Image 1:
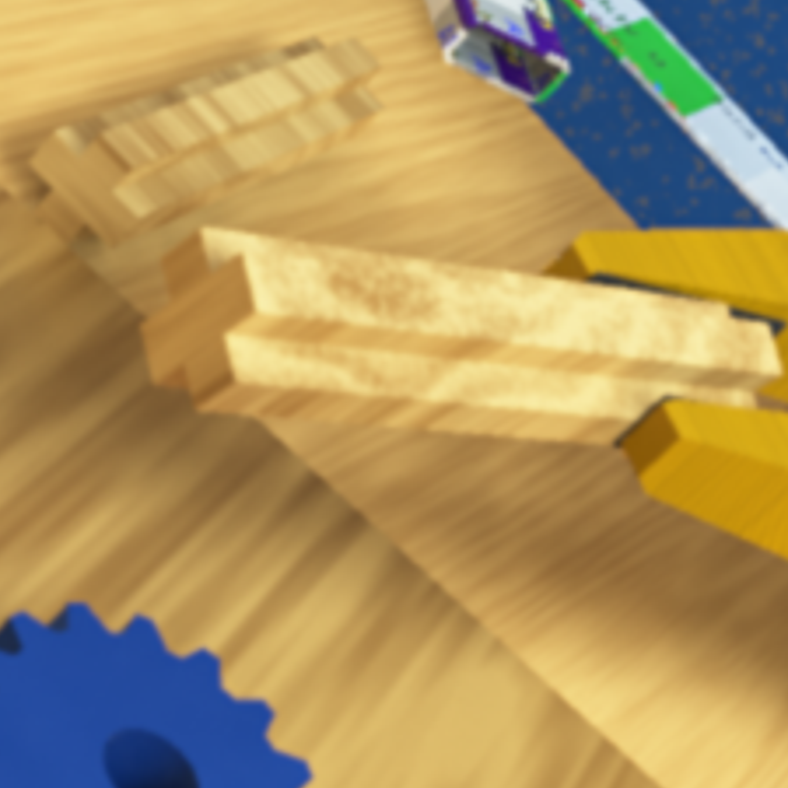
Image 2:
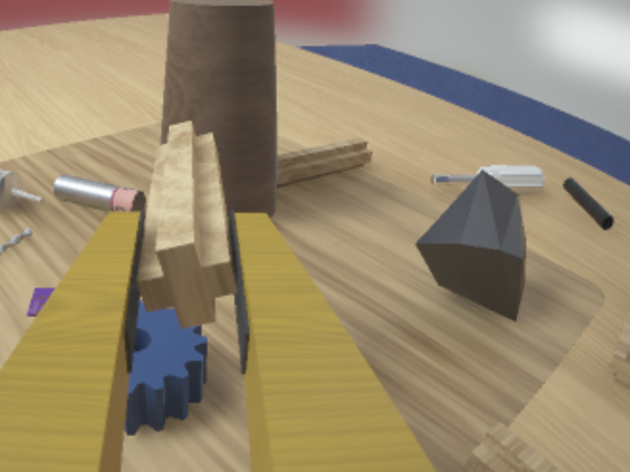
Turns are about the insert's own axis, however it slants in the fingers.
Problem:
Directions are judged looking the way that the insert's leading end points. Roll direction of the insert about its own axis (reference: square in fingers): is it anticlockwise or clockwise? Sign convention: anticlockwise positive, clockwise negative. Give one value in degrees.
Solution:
+15
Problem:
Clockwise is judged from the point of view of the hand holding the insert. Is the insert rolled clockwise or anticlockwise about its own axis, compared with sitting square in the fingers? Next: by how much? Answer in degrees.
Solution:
anticlockwise, 15°
